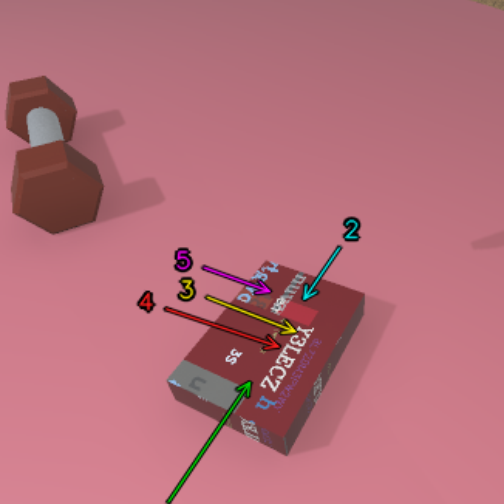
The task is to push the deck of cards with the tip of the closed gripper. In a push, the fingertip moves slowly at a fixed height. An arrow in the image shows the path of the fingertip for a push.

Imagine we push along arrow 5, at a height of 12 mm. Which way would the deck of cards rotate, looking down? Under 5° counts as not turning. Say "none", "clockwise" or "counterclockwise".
clockwise
